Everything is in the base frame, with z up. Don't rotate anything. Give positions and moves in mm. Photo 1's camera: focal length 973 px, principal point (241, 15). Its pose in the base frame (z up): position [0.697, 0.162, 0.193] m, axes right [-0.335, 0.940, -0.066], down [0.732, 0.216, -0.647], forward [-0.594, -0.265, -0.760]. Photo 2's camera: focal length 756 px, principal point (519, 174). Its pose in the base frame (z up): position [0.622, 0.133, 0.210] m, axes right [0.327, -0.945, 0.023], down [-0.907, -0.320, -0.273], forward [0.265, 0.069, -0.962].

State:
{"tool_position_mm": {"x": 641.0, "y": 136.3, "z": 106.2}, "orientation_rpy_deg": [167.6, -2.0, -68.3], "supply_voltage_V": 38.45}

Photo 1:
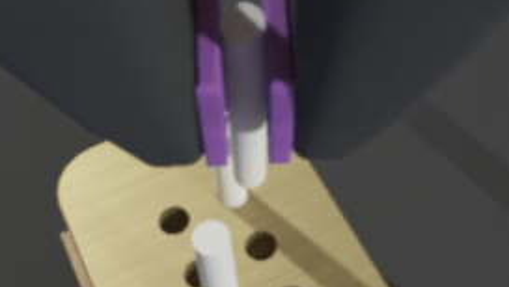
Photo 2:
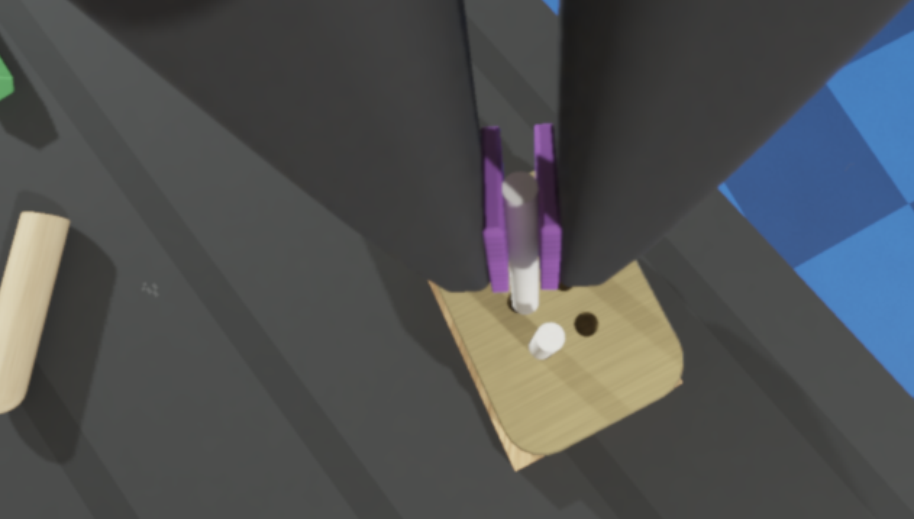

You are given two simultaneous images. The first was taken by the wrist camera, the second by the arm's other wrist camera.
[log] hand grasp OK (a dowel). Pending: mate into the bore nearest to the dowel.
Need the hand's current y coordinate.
136.3 mm
